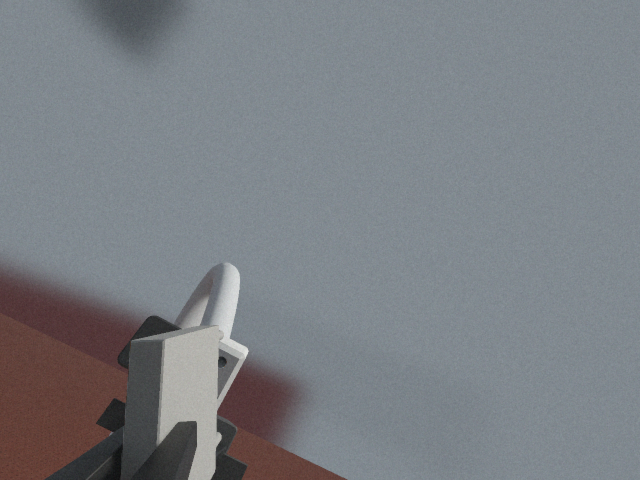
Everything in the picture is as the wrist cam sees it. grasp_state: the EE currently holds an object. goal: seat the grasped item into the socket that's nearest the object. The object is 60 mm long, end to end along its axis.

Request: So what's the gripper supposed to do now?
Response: Tilt the object's back end 6° to the right and 2° toward the bottom of the picture, pivoting on its leading end. Roll it 30° clockwise, as seen from its back end. Shift the object 11.8 mm to the left and 12.8 mm toward the bottom of the picture. Then slide it straight in.
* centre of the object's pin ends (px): [218, 384]
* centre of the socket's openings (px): [198, 402]
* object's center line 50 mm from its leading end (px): [160, 436]
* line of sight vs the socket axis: 22°
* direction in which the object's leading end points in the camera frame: [-0.03, 0.19, 0.98]
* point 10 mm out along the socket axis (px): [192, 410]
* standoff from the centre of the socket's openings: 18.6 mm
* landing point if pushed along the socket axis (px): [226, 372]
